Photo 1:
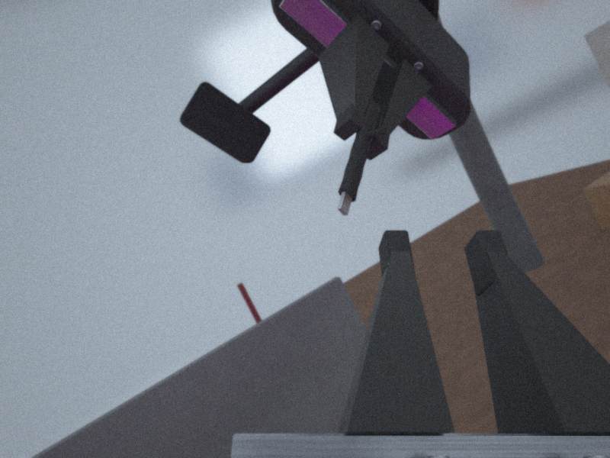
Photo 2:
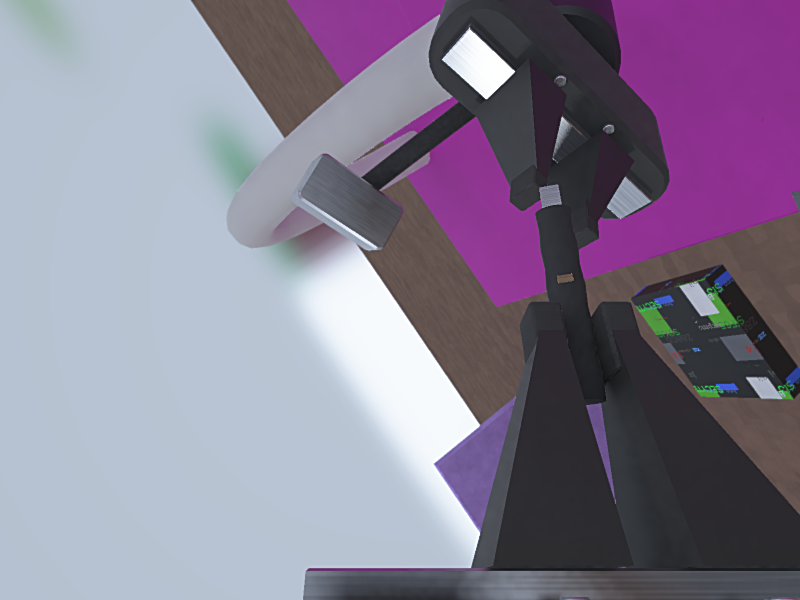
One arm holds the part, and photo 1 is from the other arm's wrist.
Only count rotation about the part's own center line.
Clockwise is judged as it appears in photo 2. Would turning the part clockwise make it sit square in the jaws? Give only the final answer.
Yes

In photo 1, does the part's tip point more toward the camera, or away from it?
Toward

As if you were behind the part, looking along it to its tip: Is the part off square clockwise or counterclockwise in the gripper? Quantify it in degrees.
17.0 deg counterclockwise

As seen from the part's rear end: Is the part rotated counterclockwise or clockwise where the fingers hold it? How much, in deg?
17.0 deg counterclockwise
